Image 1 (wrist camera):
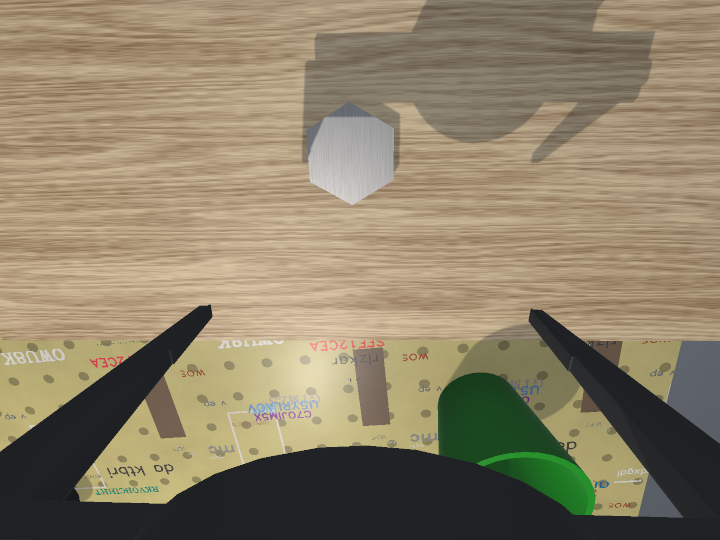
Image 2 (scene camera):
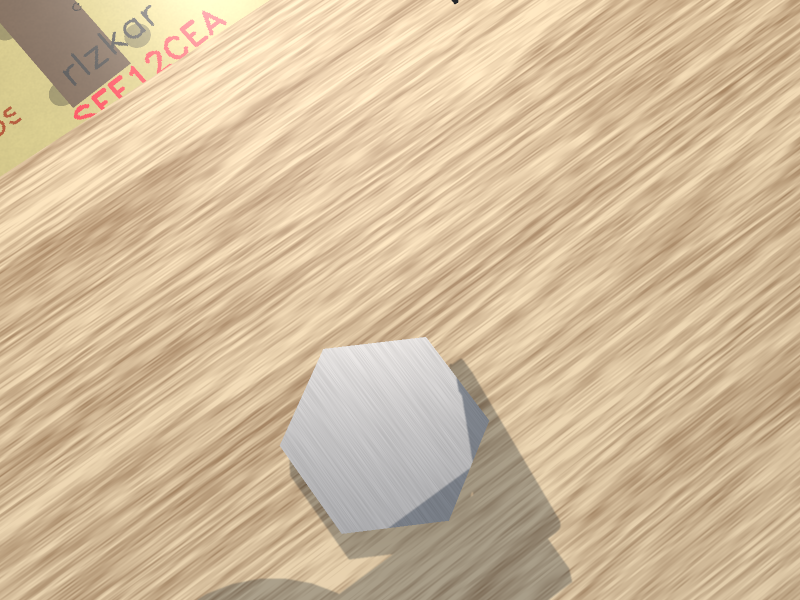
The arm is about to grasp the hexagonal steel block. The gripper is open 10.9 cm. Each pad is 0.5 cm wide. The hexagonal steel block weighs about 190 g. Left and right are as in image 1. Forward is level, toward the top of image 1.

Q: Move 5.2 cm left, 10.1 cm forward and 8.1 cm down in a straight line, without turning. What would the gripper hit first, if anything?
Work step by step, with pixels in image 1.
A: Path of the gripper's tip: (368, 312) to (257, 27)
Height above the table: 9.6 cm to 1.5 cm
Nothing is in the way.
Answer: Nothing
